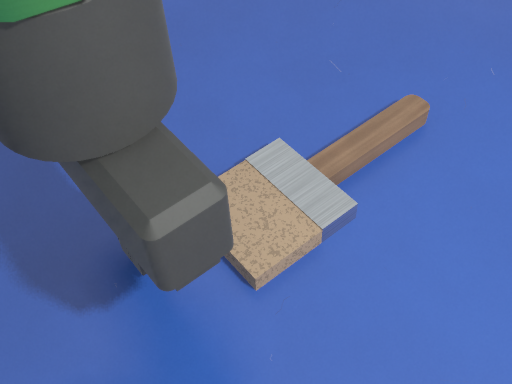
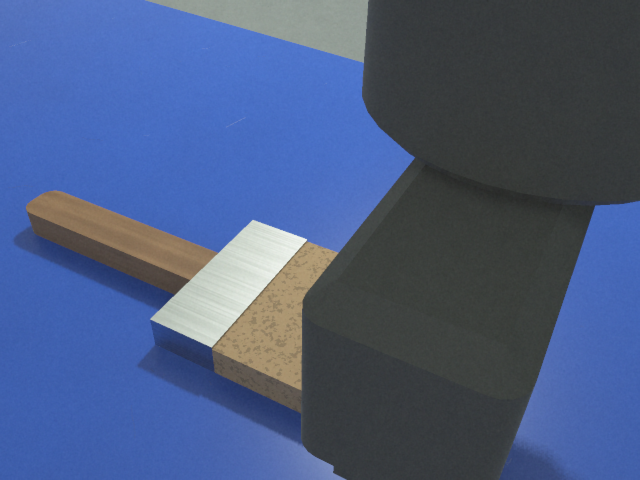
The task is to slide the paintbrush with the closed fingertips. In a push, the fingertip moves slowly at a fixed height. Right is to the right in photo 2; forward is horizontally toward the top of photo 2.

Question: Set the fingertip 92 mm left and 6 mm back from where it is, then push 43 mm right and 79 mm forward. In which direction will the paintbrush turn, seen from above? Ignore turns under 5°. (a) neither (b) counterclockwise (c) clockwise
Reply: b
